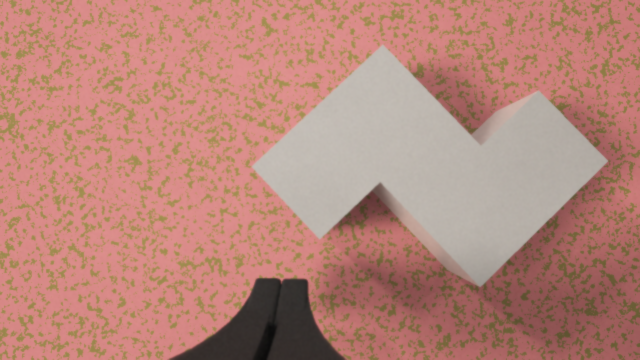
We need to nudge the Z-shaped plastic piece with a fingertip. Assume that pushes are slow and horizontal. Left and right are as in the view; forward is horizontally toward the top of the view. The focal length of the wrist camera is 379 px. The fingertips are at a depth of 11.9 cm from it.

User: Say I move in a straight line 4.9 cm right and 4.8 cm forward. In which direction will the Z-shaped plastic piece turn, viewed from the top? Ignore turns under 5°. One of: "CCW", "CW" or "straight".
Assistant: straight

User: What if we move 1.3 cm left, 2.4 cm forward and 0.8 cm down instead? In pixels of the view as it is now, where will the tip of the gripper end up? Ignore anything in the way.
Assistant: (247, 224)

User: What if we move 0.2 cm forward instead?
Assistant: (283, 298)

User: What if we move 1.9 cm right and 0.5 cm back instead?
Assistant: (343, 318)
